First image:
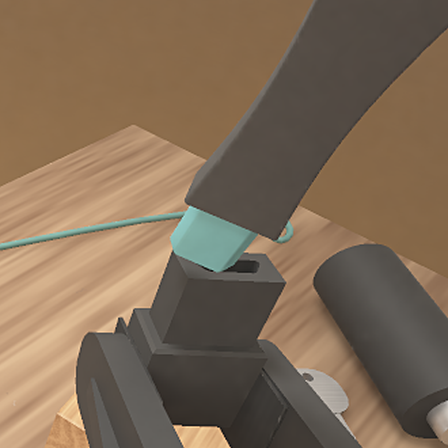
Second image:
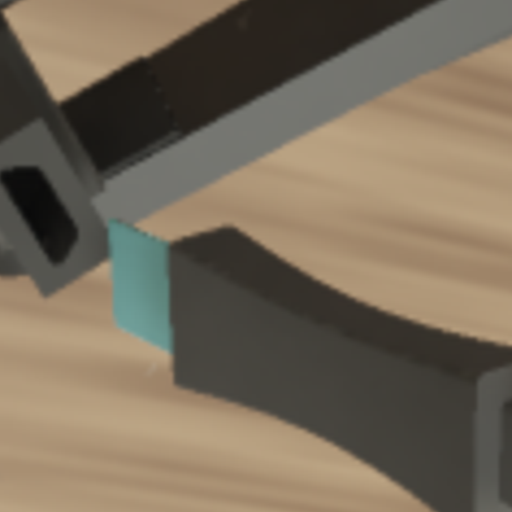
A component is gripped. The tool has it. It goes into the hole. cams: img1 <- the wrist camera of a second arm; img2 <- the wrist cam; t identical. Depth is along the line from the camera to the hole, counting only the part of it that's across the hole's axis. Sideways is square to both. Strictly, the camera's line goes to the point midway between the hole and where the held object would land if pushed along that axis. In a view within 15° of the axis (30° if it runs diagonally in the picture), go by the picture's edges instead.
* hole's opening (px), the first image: (228, 265)
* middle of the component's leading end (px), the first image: (198, 257)
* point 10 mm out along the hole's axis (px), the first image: (261, 190)
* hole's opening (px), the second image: (42, 211)
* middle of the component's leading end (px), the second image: (122, 268)
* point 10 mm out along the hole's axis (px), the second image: (83, 282)
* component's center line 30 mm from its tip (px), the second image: (428, 410)
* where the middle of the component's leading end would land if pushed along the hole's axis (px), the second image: (111, 251)
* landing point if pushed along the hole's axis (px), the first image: (190, 275)
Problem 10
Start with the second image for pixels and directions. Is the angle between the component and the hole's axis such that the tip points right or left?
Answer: left
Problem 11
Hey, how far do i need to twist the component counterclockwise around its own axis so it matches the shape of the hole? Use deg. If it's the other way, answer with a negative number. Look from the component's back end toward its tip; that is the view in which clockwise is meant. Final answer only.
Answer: 28
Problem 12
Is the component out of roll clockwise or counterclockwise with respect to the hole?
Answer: clockwise
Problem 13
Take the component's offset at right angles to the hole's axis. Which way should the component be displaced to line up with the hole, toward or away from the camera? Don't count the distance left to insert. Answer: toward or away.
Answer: toward
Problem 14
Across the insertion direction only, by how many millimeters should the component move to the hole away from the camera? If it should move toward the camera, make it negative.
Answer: -5 mm
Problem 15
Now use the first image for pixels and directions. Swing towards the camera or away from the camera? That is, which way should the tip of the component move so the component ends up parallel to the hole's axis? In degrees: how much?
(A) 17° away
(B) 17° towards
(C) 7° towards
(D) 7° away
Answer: B
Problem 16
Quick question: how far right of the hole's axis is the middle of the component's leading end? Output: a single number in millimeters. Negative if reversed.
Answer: -3
